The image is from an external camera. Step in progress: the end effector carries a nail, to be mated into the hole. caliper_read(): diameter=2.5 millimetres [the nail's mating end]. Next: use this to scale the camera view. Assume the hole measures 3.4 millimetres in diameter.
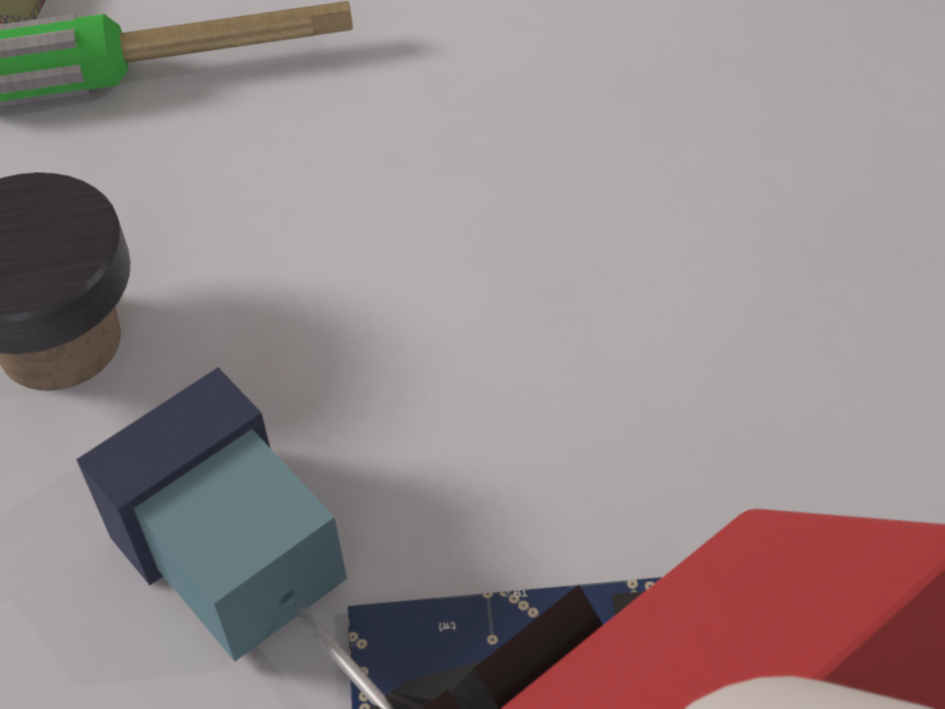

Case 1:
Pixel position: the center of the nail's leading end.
[293, 603]

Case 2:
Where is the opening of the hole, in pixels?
[289, 598]

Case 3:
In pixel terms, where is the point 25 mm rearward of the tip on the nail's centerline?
[377, 698]

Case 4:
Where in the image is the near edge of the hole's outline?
[286, 595]

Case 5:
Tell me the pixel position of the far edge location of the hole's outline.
[291, 601]

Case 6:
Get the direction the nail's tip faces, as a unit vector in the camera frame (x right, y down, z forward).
[-0.65, -0.59, 0.48]

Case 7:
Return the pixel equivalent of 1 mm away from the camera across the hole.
2.5

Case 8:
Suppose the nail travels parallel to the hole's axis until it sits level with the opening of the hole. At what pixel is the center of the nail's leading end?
[289, 598]

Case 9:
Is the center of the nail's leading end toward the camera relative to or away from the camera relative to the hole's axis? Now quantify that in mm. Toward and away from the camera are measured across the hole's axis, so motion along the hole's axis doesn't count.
0 mm
